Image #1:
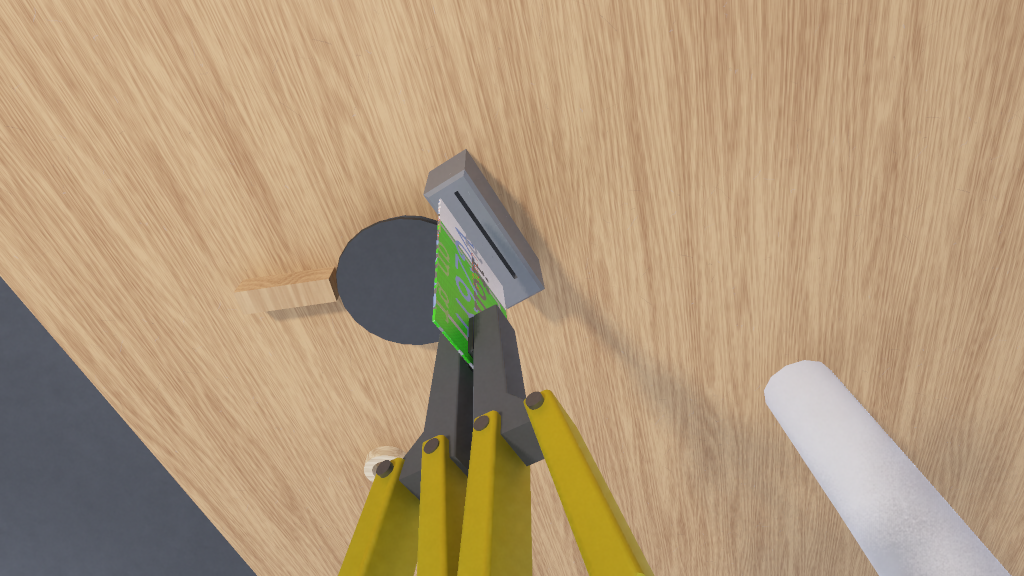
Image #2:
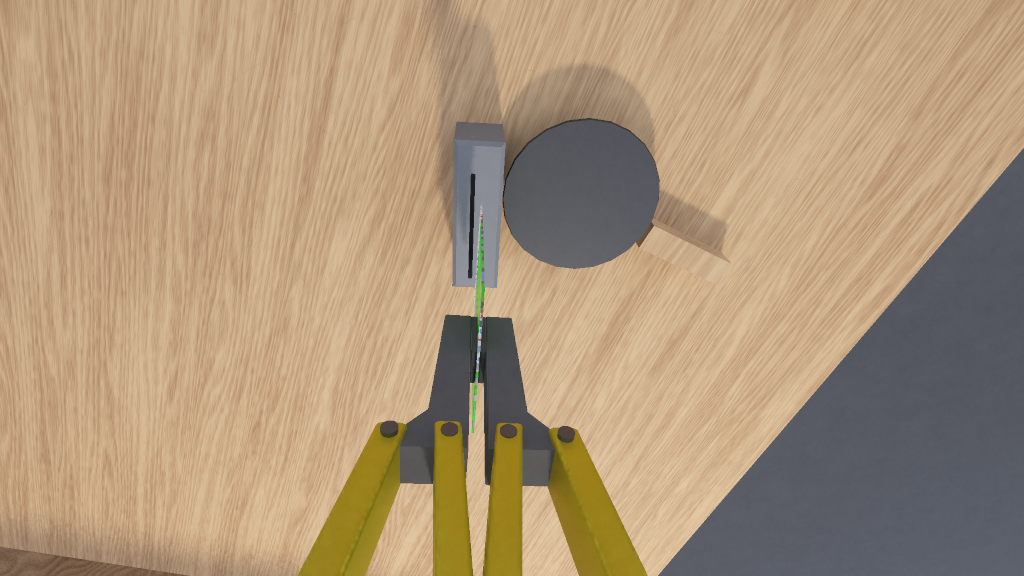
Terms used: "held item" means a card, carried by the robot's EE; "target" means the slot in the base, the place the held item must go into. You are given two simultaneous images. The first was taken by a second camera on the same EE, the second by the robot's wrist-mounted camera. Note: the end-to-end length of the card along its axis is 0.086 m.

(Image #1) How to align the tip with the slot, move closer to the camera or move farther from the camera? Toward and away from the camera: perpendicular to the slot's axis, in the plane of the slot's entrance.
farther
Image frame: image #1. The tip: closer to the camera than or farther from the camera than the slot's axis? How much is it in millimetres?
5 mm closer
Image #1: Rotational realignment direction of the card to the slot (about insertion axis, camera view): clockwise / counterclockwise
counterclockwise
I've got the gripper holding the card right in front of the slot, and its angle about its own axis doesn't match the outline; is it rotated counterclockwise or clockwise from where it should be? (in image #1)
It's rotated 2° clockwise from where it should be.
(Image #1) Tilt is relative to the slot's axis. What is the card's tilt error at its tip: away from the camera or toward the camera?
The tip is off by 4° toward the camera.
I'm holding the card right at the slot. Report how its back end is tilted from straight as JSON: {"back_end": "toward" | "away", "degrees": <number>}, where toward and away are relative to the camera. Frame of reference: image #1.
{"back_end": "away", "degrees": 4}
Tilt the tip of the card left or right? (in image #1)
Right
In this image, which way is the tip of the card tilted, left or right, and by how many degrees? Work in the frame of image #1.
Left, 2 degrees
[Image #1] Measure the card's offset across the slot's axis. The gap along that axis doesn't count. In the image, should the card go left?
No
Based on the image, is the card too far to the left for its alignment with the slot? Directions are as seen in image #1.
Yes
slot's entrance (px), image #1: (487, 237)
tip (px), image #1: (472, 245)
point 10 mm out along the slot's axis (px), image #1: (487, 246)
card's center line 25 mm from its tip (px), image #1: (474, 274)
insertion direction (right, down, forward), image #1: [-0.05, -0.51, 0.86]
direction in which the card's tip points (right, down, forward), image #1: [-0.09, -0.56, 0.82]
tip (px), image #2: (477, 260)
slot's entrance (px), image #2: (471, 228)
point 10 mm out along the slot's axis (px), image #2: (471, 237)
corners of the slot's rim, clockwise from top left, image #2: (470, 174), (475, 174), (472, 277), (468, 277)
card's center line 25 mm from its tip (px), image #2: (477, 284)
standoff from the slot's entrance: 19 mm
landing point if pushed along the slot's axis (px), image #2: (477, 243)
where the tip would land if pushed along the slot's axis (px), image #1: (473, 228)
